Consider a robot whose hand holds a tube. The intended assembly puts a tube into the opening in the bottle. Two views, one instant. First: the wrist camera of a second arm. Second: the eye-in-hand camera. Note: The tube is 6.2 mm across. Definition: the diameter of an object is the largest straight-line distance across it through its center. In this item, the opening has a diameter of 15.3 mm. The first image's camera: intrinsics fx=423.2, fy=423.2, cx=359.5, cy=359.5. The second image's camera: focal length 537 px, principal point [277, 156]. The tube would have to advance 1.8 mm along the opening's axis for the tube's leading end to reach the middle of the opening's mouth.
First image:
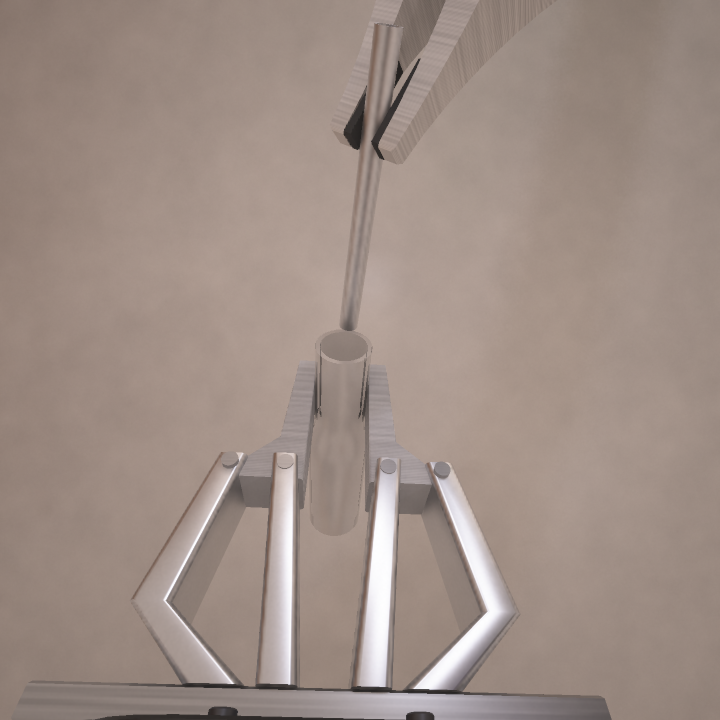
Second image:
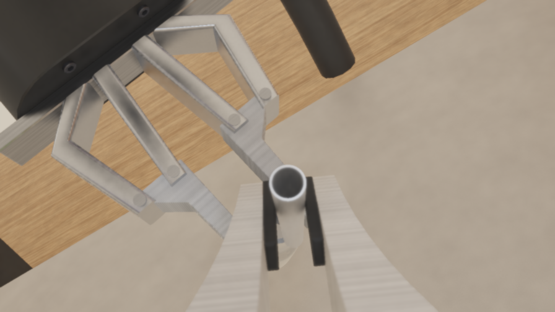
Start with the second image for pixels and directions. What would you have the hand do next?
Tilt the tube's tail end 4° right, pivoting on its leading end. Shift the tube 5.5 mm left and 7.5 mm up in the image. Then push it straight in.
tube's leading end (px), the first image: [348, 325]
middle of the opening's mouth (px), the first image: [343, 345]
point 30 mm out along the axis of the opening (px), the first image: [348, 260]
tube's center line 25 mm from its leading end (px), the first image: [357, 258]
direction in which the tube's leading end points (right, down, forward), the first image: [-0.13, 0.73, 0.67]
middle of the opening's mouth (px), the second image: [275, 214]
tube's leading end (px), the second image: [293, 237]
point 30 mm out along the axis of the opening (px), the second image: [279, 196]
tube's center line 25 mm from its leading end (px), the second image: [292, 226]
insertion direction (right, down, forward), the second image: [-0.03, 0.26, 0.96]
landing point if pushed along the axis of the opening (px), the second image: [293, 238]
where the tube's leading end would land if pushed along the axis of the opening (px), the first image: [348, 329]
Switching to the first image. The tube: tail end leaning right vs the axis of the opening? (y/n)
yes
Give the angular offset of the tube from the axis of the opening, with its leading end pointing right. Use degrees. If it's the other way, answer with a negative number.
-3
